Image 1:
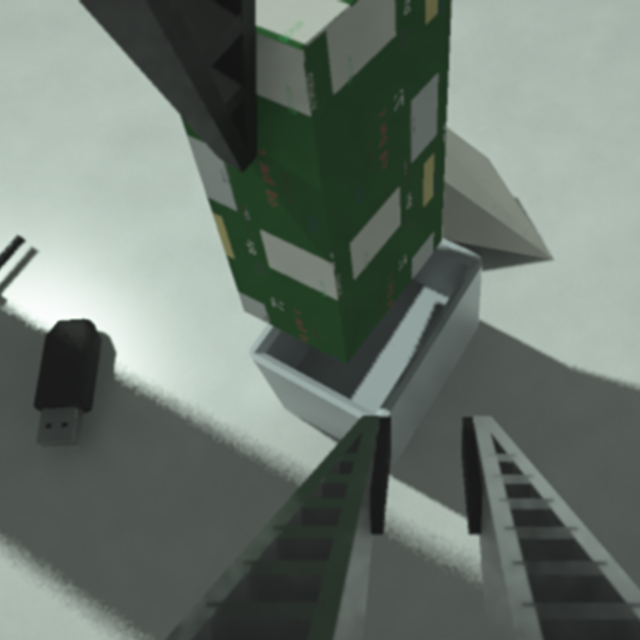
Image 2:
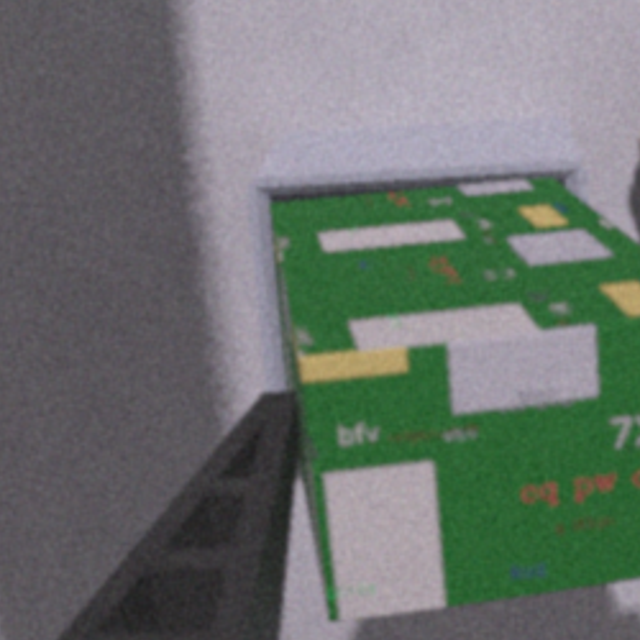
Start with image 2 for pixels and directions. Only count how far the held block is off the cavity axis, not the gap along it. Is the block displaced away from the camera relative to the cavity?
No
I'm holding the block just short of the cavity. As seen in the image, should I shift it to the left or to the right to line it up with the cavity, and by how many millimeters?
To the right, 1.0 mm
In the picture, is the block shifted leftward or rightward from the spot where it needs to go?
It's shifted leftward.
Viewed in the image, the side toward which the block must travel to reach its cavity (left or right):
Right
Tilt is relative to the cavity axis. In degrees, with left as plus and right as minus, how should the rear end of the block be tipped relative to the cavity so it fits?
+9.4°
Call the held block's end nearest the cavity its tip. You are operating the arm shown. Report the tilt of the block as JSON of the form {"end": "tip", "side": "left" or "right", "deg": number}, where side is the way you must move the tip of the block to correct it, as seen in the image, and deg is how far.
{"end": "tip", "side": "right", "deg": 9.4}
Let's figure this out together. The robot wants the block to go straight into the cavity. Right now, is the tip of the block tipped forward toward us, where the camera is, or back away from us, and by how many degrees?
Back away from us, 4.0 degrees.
